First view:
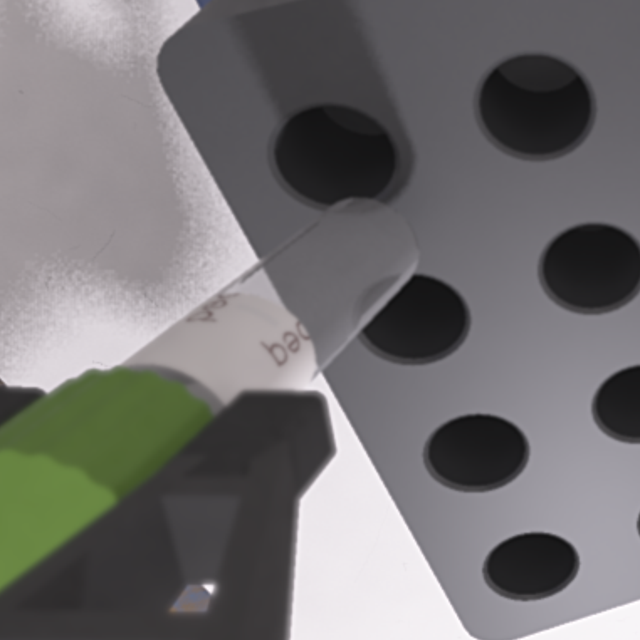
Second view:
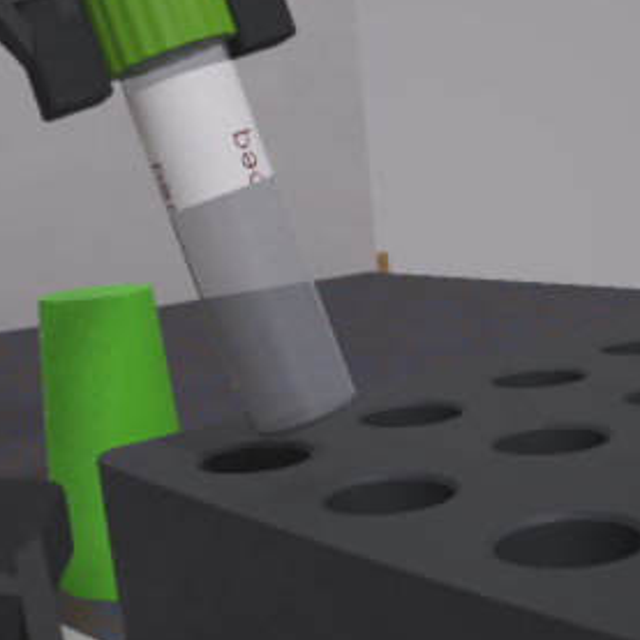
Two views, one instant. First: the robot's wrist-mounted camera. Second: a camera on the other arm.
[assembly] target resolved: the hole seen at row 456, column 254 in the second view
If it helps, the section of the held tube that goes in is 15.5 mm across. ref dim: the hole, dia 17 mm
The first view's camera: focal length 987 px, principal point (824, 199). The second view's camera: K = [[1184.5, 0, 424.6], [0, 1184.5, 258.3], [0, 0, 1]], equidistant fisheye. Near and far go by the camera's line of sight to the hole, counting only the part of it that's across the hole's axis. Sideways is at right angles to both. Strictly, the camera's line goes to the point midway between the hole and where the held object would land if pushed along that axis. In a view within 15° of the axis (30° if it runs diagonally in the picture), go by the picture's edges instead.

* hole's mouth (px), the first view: (334, 159)
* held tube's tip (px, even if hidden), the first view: (370, 243)
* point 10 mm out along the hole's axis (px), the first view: (321, 187)
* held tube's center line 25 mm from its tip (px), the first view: (285, 319)
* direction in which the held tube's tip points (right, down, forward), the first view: [0.01, -0.35, 0.94]
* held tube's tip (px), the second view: (305, 417)
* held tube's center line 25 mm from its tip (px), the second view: (241, 250)
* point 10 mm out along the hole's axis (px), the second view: (246, 390)
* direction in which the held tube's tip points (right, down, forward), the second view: [0.34, 0.93, 0.12]
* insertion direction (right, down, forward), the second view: [0.08, 0.99, 0.10]
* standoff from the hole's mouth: 7.2 mm
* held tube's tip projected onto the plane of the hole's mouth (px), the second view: (311, 466)
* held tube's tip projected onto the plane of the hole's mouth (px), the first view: (377, 221)

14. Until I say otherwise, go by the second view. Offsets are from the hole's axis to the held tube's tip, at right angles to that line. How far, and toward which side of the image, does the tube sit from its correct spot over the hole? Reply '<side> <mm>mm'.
right 8.1mm

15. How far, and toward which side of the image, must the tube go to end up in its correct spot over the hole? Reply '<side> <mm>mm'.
left 8.1mm

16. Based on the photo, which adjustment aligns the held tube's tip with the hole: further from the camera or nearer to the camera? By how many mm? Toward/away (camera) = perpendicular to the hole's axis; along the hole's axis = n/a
further, 8.8 mm

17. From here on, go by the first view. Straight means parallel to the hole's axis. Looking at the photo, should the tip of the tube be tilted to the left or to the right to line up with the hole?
To the left.

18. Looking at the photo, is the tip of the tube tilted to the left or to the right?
To the right.
